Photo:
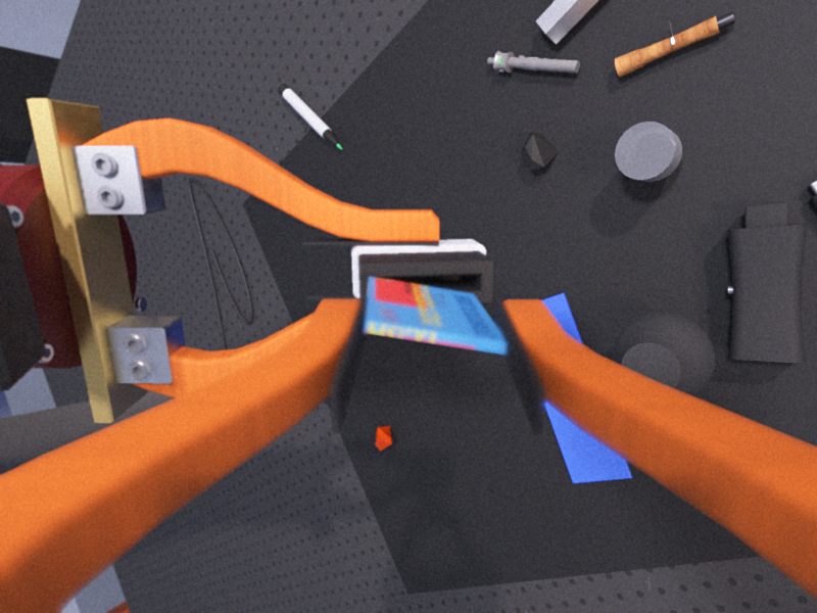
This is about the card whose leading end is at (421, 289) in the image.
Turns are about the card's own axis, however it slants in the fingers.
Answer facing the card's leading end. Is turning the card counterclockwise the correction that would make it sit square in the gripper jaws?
No
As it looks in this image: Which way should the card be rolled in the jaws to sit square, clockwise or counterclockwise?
Counterclockwise
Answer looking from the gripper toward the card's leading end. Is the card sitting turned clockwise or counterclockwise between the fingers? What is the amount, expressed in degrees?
Clockwise, 11°
